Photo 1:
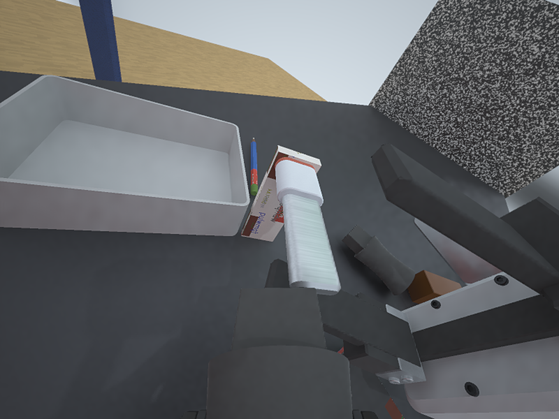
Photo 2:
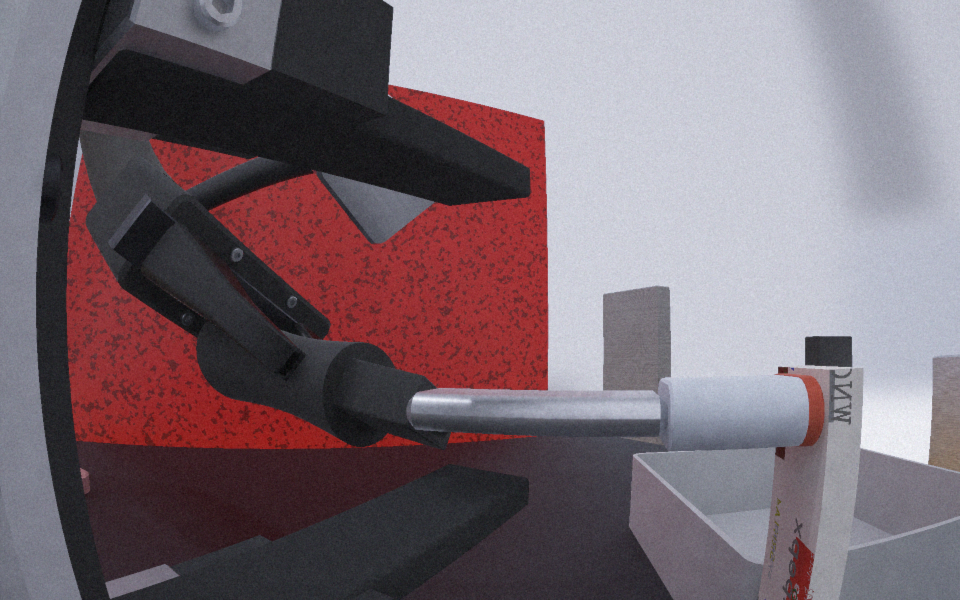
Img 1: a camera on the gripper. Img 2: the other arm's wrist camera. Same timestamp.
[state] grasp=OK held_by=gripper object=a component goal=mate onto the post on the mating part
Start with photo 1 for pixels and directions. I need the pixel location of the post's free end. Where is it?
[316, 291]

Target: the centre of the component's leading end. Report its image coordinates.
[278, 297]

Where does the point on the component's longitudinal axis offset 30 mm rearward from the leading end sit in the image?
[279, 402]

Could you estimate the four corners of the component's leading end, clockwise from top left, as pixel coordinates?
[240, 288], [316, 287], [312, 306], [243, 307]

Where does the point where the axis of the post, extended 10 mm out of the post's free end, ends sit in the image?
[321, 318]

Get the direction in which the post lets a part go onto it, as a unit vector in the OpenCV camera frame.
[-0.05, -0.73, 0.68]

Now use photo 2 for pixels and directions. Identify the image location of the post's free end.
[423, 407]

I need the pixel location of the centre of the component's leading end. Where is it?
[435, 416]

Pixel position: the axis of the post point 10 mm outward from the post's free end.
[383, 404]

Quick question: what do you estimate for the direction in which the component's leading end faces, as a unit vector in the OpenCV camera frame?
[0.92, 0.15, -0.37]

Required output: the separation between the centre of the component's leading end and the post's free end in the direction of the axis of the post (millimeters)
2.5 mm

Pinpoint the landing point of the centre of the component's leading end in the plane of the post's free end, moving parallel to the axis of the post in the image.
[444, 416]

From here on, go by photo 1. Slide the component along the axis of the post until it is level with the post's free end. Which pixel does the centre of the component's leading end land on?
[278, 291]

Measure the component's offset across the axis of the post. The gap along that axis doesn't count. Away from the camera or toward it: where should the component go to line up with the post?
Away from it

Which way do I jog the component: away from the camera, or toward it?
away

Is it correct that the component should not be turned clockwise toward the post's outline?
No

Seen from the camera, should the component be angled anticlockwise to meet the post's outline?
No

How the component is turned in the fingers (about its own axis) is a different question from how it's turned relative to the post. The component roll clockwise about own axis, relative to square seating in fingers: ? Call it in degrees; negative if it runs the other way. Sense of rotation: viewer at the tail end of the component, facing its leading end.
0

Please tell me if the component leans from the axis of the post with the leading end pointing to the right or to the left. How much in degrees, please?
right, 1 degree

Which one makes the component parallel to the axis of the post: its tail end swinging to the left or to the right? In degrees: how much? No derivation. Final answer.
right, 1 degree

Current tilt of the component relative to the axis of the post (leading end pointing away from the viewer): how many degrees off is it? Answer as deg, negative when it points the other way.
12

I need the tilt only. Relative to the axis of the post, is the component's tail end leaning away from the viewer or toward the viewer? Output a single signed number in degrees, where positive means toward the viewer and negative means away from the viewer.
12

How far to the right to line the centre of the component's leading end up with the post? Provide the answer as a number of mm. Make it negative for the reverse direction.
15.4
